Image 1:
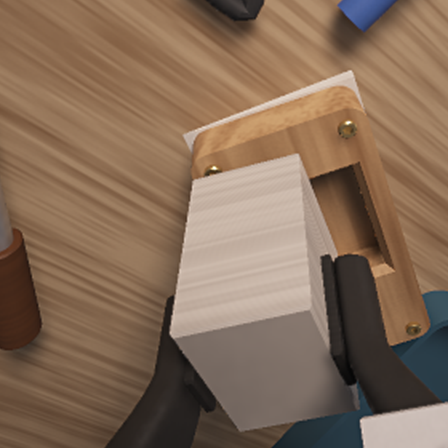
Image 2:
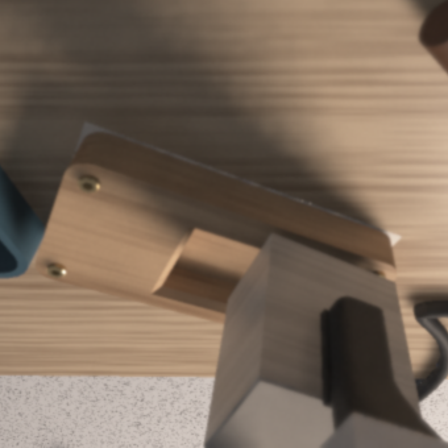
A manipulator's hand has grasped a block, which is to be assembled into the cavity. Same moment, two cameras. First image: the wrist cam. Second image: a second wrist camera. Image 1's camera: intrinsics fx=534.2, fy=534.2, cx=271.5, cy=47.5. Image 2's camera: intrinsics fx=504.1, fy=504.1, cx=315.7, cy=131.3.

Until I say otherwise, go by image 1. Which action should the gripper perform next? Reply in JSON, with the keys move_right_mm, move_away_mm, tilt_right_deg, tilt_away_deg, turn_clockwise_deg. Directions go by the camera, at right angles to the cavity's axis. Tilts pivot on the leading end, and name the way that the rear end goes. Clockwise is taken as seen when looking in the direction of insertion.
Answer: {"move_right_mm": 13.1, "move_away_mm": 14.1, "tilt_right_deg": 5, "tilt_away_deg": -5, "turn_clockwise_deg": 0}
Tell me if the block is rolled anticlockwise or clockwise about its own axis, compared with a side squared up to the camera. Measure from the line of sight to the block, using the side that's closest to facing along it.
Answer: anticlockwise
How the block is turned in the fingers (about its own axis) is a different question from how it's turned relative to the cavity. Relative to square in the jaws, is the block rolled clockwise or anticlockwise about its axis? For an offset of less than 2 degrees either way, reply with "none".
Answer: none
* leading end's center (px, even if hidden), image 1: (269, 216)
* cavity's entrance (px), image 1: (324, 237)
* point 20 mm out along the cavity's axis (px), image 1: (339, 299)
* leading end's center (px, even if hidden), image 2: (311, 288)
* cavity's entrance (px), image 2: (241, 283)
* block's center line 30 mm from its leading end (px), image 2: (312, 395)
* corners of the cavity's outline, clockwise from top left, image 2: (194, 234), (324, 274), (280, 324), (159, 292)
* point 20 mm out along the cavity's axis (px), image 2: (234, 353)
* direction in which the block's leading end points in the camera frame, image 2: [-0.02, -0.51, 0.86]
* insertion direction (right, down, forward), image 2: [-0.03, -0.61, 0.79]
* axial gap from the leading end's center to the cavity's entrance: 3.4 mm
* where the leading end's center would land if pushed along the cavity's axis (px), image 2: (310, 277)
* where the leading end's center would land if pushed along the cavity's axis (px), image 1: (267, 207)
